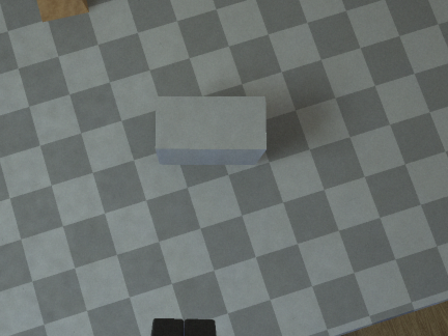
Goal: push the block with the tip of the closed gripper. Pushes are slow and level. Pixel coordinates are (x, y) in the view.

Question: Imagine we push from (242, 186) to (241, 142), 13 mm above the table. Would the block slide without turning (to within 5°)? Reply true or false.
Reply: false
